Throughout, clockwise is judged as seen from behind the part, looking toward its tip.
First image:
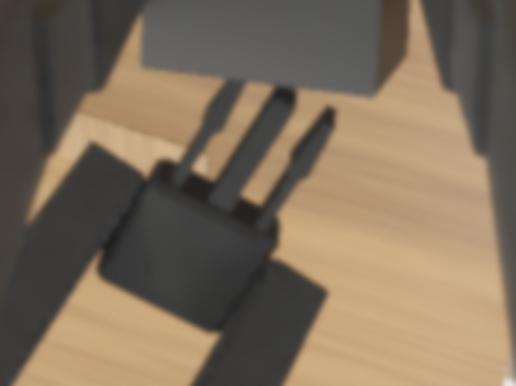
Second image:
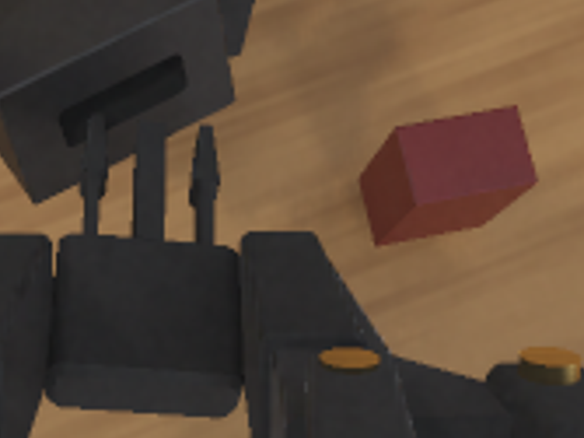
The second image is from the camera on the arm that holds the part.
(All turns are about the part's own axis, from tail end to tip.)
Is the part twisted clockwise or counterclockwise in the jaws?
Clockwise
